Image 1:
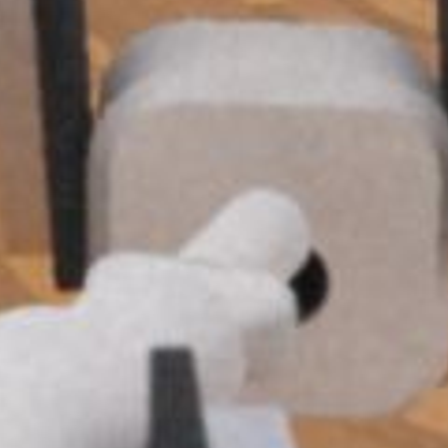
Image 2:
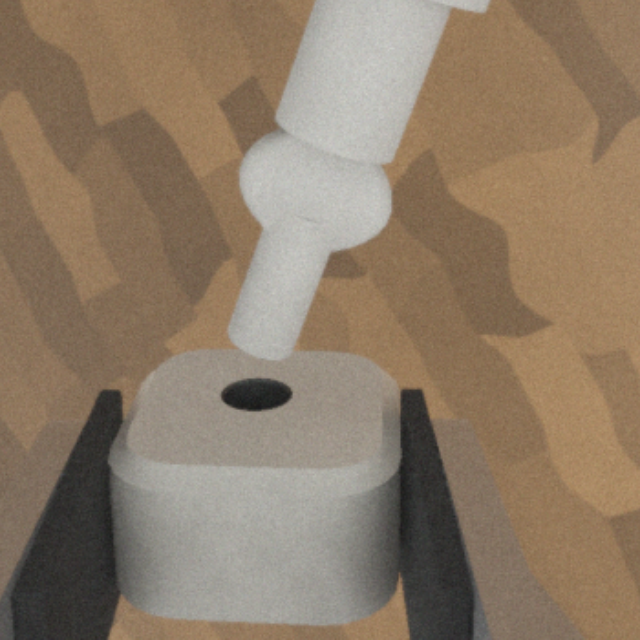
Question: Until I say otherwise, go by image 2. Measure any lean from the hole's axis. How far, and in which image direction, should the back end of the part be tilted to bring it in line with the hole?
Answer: 19° to the left

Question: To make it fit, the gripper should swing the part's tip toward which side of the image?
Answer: Right

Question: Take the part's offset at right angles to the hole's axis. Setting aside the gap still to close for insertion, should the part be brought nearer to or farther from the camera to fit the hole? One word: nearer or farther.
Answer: farther

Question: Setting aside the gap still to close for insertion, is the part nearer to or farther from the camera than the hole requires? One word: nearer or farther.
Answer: nearer

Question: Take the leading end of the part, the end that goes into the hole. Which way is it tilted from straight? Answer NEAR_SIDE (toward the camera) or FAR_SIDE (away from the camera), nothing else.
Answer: FAR_SIDE

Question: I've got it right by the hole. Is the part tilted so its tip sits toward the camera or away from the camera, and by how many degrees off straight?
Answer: Tip away from the camera, 3°

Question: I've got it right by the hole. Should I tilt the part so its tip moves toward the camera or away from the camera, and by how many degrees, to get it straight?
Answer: Tip toward the camera, 3°
